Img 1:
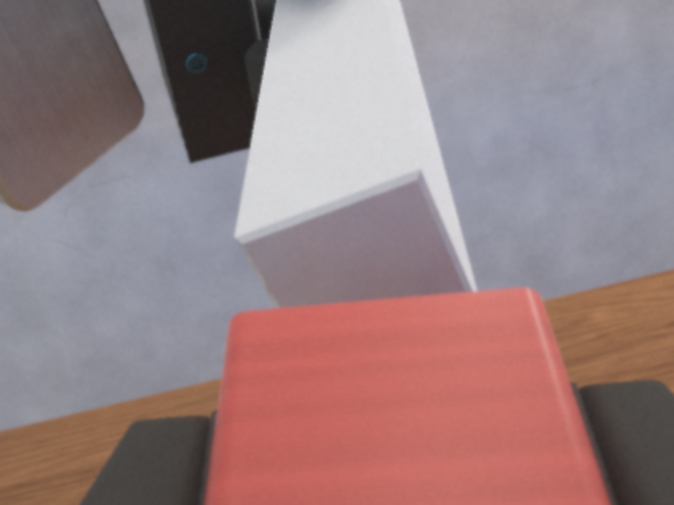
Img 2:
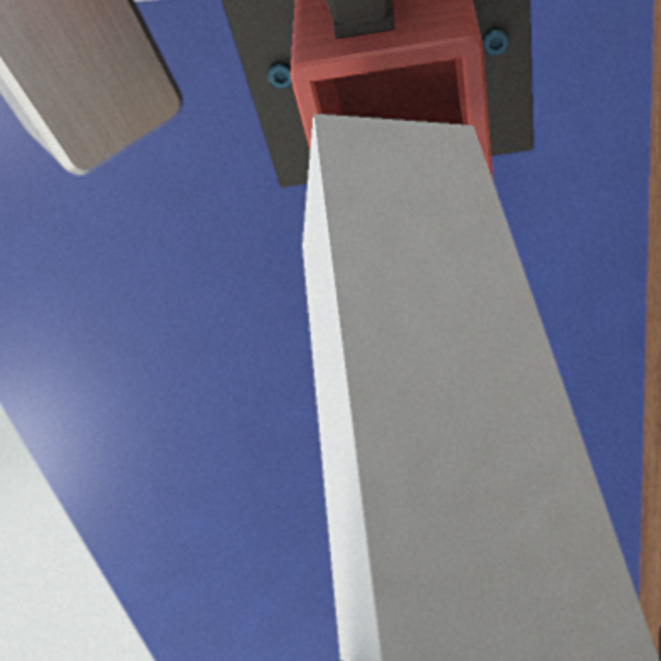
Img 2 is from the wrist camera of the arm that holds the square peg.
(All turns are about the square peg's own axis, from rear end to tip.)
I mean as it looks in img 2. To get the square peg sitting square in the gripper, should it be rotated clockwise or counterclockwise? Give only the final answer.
Counterclockwise

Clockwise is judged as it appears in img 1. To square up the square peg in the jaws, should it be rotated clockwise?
Yes

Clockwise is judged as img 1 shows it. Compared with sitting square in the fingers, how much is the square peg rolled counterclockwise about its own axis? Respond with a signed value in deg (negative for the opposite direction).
17
